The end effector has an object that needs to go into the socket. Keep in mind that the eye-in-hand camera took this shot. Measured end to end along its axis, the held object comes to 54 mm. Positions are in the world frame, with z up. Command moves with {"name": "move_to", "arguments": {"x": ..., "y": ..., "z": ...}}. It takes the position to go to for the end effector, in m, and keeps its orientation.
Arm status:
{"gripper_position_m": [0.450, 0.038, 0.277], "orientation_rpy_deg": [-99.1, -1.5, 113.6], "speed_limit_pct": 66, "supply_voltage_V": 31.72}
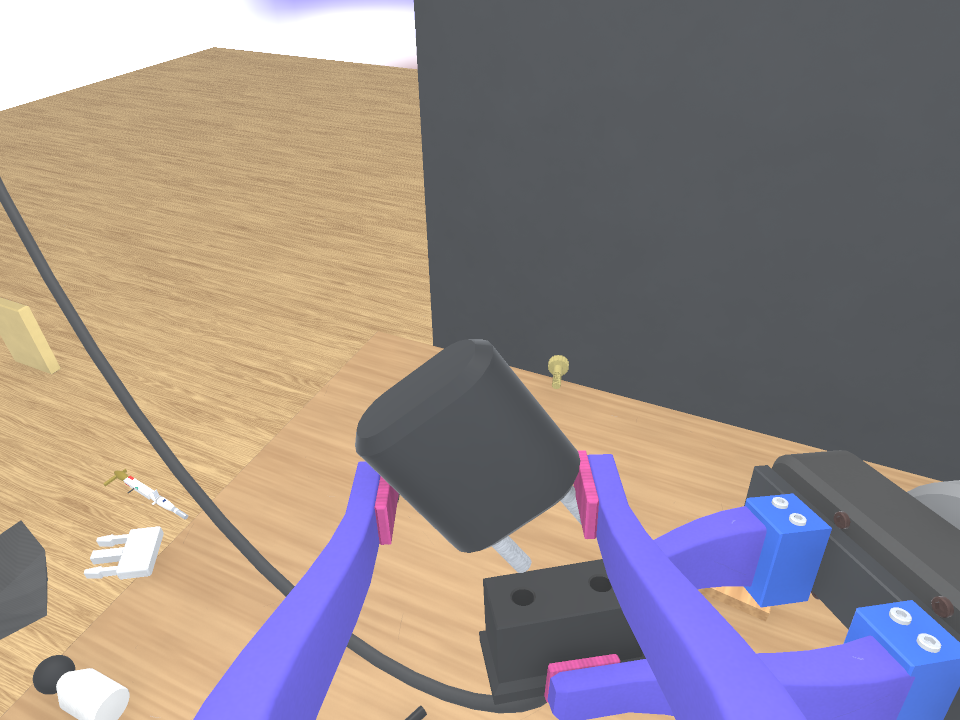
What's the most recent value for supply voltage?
31.72 V

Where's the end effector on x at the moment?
0.450

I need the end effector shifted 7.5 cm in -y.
{"name": "move_to", "arguments": {"x": 0.450, "y": -0.037, "z": 0.277}}
